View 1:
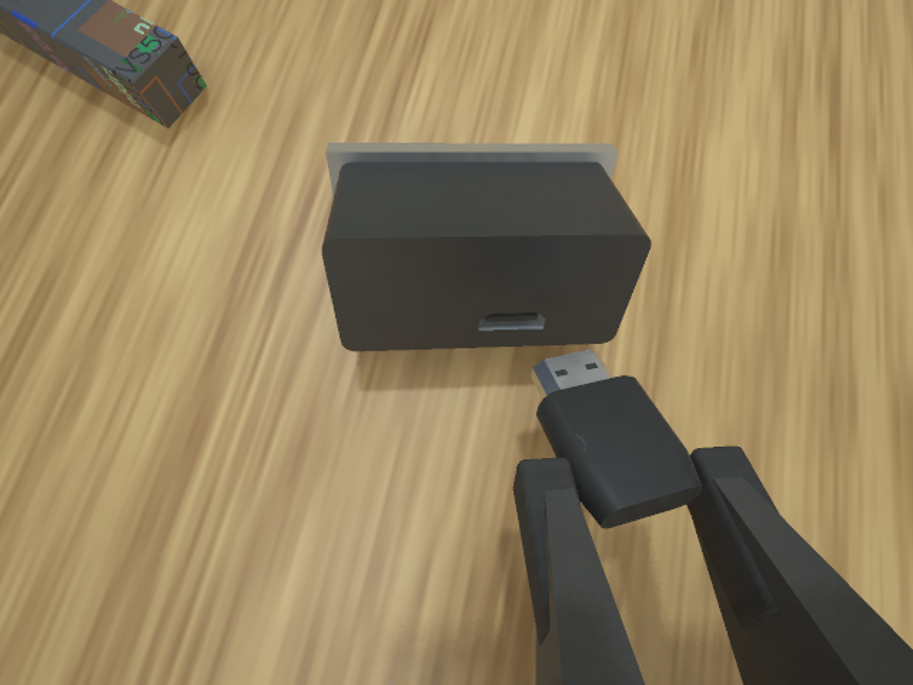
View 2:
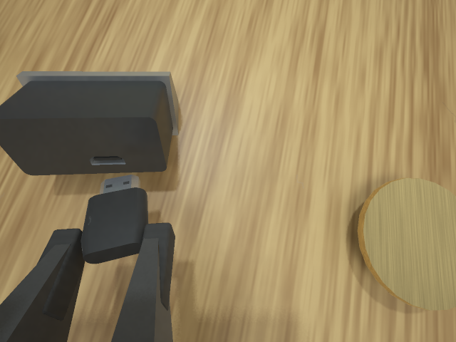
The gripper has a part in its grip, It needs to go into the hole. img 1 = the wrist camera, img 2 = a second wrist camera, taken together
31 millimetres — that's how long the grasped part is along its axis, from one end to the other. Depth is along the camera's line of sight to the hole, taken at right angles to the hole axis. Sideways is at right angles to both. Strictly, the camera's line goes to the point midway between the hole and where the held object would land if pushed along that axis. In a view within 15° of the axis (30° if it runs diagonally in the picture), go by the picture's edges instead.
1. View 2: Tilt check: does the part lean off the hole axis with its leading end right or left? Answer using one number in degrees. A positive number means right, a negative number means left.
-9
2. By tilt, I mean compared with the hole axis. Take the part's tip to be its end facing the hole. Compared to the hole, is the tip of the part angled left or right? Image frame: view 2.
Left.
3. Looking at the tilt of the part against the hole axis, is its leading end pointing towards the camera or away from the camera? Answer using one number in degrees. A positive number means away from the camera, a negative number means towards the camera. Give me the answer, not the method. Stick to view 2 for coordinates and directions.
+6
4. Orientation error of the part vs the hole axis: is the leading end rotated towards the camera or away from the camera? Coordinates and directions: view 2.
away
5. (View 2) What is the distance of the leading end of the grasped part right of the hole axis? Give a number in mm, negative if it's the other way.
+7.4
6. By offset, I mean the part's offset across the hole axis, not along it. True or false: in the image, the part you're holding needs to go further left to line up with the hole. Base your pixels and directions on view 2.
True
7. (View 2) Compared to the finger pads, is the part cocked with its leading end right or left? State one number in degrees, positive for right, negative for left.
-11
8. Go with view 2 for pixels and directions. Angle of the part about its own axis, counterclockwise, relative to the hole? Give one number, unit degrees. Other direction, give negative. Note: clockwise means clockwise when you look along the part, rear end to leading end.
+2
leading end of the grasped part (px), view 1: (564, 361)
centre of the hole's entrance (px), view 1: (512, 321)
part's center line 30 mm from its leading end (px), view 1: (648, 501)
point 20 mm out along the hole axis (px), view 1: (529, 395)
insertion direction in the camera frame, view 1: [-0.07, -0.71, 0.70]
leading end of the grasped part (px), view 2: (120, 180)
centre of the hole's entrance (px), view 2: (106, 160)
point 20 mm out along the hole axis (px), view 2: (90, 197)
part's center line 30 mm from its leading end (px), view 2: (115, 250)
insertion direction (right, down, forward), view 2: [-0.07, -0.71, 0.70]
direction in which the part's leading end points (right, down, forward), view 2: [-0.27, -0.69, 0.68]
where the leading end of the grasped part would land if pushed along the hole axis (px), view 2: (127, 159)
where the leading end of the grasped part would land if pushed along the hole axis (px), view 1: (551, 320)
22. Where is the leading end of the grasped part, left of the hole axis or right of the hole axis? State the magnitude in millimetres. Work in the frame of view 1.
right, 8.1 mm
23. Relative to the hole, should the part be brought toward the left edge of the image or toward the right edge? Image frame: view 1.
It should be brought toward the left edge.
